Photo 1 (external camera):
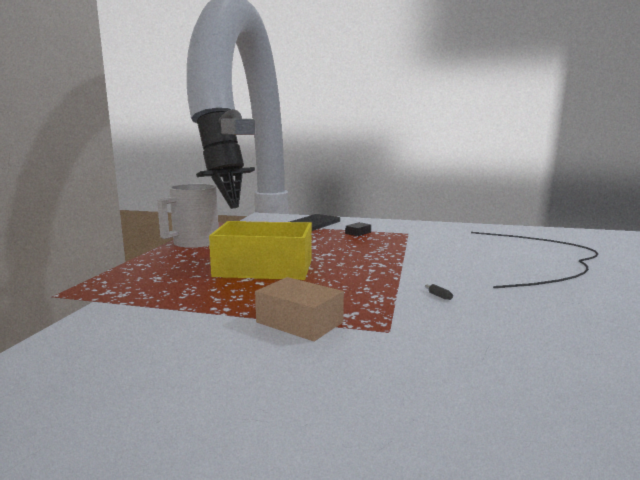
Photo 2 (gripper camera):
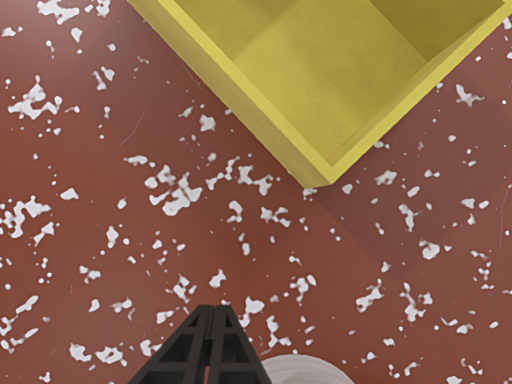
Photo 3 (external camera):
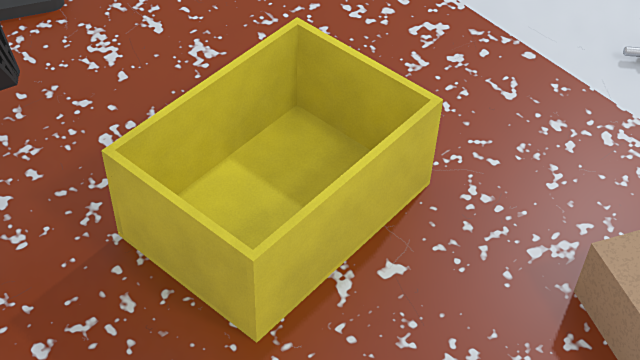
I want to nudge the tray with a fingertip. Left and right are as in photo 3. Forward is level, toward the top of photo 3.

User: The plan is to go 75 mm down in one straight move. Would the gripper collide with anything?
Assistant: Yes.
